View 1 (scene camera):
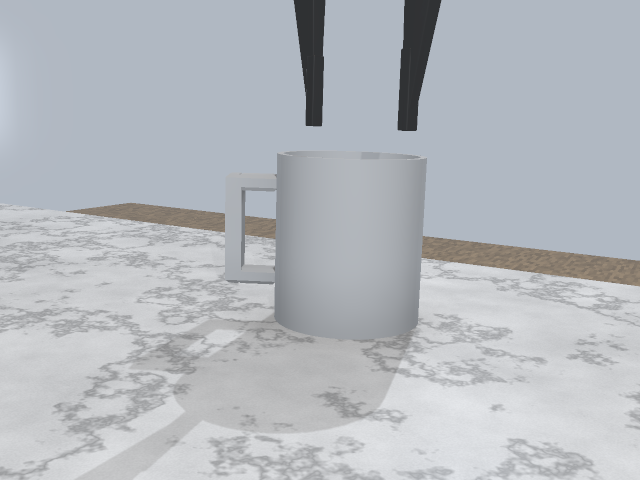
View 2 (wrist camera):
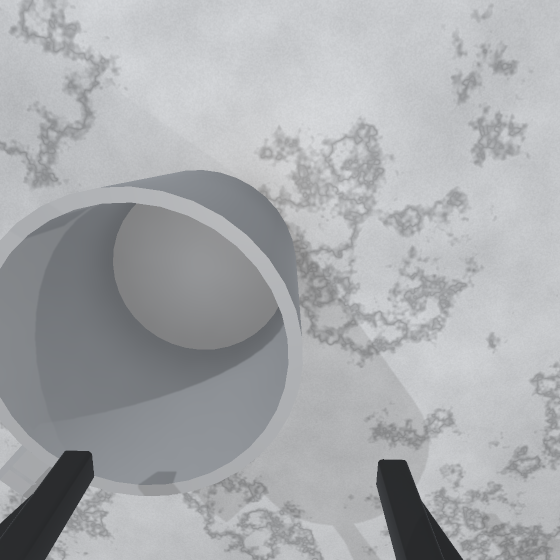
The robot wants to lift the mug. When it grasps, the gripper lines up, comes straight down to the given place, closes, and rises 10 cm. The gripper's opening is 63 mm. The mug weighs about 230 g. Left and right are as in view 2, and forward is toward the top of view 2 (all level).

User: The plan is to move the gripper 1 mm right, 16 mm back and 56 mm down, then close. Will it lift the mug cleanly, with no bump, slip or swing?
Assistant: No.
